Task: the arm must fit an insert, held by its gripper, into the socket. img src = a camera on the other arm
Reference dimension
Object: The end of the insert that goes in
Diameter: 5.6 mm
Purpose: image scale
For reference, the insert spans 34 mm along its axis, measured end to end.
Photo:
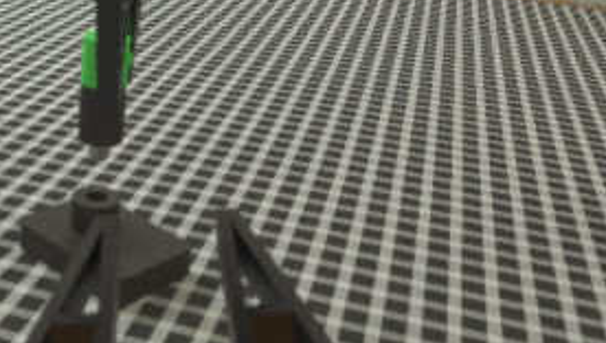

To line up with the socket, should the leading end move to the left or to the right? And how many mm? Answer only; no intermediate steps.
0.0 mm
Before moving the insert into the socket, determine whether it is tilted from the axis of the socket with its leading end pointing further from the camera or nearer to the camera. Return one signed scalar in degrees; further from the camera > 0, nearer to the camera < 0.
0.0
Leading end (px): (99, 157)
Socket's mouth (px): (96, 196)
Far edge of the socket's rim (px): (96, 191)
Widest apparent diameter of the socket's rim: 23 px
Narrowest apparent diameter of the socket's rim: 10 px
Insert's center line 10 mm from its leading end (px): (101, 123)
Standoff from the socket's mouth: 11.2 mm
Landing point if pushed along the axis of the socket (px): (96, 196)
